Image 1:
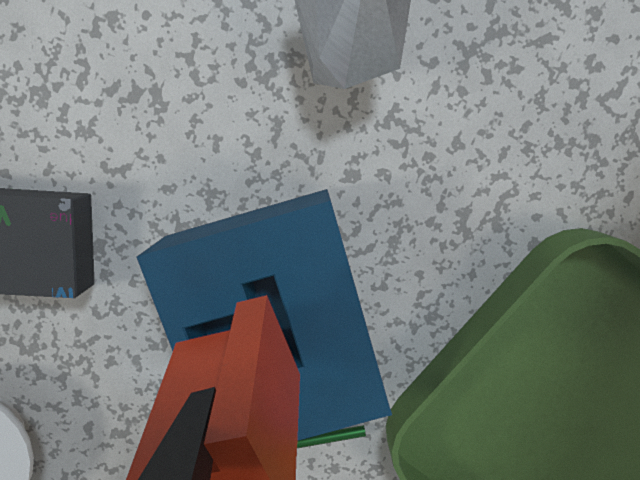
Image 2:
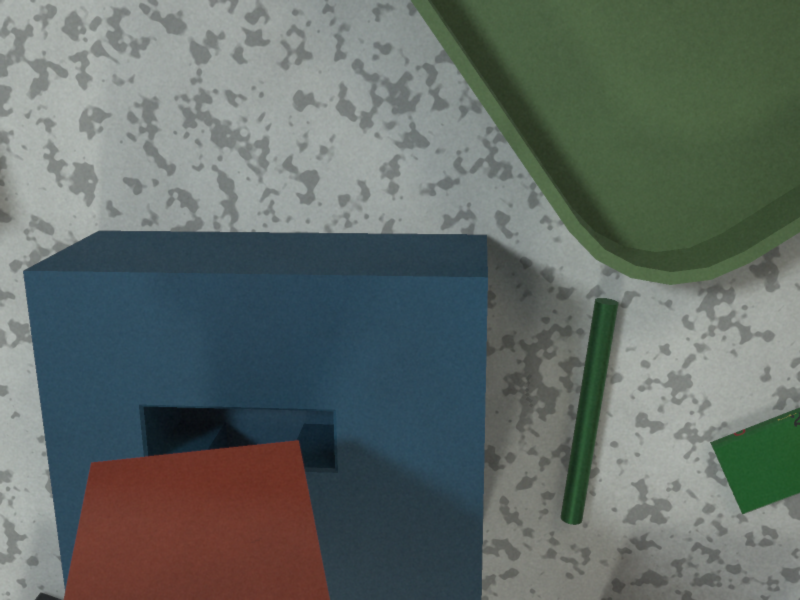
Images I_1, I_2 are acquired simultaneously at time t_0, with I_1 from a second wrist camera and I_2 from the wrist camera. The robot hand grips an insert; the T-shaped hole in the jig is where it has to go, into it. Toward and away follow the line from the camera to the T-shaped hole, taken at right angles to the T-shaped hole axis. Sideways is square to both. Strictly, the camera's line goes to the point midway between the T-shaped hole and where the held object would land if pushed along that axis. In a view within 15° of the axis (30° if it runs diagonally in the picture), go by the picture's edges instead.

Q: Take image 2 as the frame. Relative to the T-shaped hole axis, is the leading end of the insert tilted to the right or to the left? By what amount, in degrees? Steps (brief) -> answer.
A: Leading end at [205, 535]
10 mm back along its center line: [205, 571]
If it were straight, that would be at [188, 567]
The difference has a component of 17.8 px to the right
At about 6.04 px/mm, that's 17.8 / 6.04 = 2.9 mm
Its rear end leans asin(2.9 / 10) = 17° that way, so its leading end points to the left
Final answer: 17° left
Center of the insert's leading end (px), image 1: [234, 348]
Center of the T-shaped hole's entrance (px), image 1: [240, 336]
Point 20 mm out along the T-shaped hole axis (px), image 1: [231, 362]
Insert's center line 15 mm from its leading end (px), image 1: [226, 383]
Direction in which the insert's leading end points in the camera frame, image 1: [-0.01, -0.50, 0.87]
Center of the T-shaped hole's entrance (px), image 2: [242, 497]
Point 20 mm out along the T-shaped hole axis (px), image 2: [213, 554]
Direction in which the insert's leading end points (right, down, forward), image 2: [-0.20, -0.37, 0.91]
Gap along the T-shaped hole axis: 15.7 mm
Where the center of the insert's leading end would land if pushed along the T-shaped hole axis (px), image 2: [229, 492]
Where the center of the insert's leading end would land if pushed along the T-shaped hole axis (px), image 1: [240, 329]
